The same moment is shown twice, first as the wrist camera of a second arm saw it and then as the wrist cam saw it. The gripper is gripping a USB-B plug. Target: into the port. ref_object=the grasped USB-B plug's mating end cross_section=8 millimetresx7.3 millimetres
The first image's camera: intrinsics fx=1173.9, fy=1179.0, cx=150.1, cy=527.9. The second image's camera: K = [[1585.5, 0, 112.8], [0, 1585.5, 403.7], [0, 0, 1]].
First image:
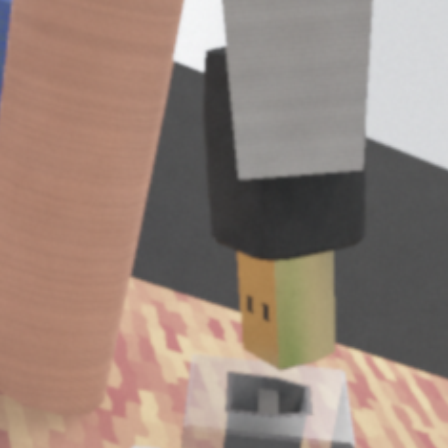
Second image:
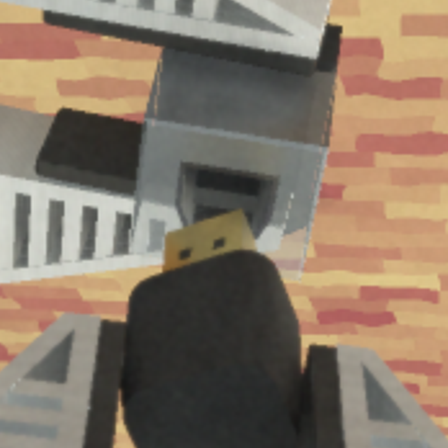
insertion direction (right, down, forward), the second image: [0.16, -0.71, 0.69]
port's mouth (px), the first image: (269, 395)

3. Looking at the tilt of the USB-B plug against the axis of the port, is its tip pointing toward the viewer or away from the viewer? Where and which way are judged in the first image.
toward

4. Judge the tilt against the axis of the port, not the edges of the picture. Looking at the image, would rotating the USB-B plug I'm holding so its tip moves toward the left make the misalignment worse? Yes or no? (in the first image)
No

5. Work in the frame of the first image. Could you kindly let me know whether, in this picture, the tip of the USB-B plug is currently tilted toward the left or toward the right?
The tip is tilted toward the right.
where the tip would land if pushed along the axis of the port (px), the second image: (222, 217)
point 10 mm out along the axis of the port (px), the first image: (282, 308)
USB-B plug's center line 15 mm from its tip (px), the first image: (285, 209)

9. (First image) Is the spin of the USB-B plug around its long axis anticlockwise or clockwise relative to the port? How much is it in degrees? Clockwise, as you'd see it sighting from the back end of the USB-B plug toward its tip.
anticlockwise, 28 deg

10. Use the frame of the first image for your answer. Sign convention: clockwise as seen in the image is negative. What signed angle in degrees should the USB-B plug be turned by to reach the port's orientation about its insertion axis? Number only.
-28
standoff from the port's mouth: 0.005 m
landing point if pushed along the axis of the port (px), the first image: (284, 397)

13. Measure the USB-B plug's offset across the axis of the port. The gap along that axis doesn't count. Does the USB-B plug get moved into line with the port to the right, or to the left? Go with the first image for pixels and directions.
left
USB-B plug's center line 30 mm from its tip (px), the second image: (210, 429)
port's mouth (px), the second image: (224, 205)
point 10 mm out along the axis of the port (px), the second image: (212, 269)
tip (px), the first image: (291, 353)
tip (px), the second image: (216, 249)
